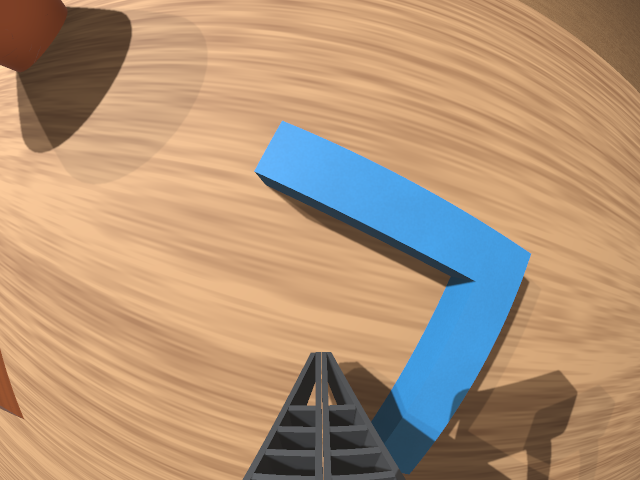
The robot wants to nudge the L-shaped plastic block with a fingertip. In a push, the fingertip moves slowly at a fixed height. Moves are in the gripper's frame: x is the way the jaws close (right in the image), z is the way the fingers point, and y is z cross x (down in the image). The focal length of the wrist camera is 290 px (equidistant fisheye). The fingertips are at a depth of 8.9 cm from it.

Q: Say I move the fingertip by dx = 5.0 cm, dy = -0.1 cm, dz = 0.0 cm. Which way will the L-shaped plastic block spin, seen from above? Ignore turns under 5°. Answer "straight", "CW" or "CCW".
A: CCW

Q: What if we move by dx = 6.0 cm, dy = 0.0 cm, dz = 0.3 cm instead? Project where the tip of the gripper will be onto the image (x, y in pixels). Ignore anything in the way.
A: (481, 345)

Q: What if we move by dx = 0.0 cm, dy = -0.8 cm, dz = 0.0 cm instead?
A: (321, 350)

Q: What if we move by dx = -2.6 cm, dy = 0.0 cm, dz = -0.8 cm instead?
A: (239, 384)
